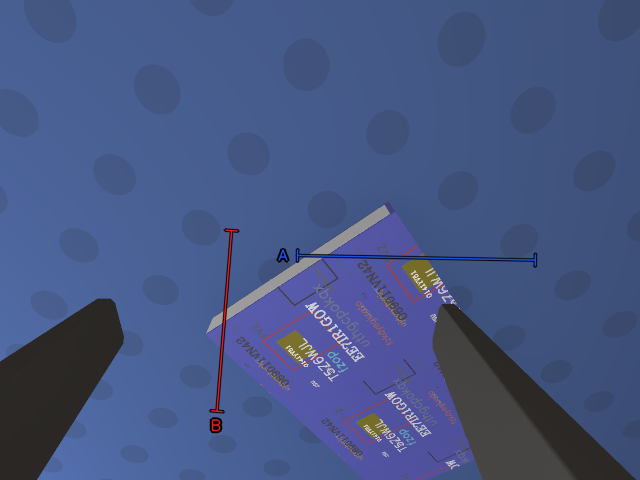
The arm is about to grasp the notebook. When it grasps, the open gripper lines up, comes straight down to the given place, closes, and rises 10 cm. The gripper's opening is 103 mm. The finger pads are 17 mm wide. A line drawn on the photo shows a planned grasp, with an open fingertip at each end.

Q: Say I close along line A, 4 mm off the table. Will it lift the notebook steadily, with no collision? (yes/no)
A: no
